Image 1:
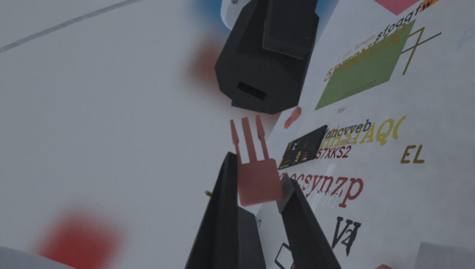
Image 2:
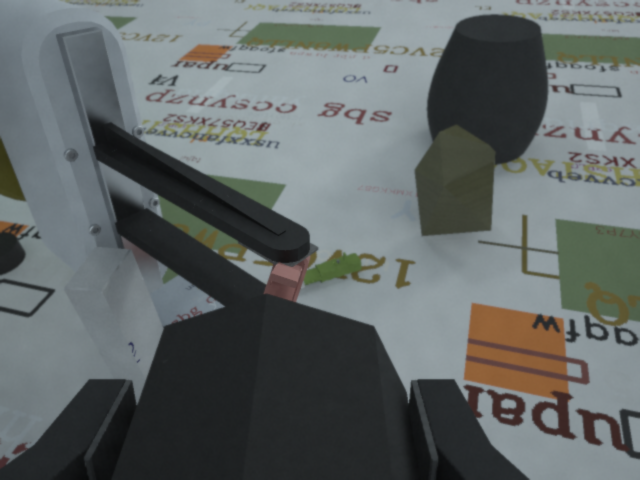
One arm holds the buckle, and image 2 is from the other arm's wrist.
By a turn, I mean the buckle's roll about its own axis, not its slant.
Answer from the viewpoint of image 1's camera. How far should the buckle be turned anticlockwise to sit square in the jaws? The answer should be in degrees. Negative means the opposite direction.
-18.0
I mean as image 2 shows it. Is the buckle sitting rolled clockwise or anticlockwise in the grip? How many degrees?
Clockwise, 18.0°
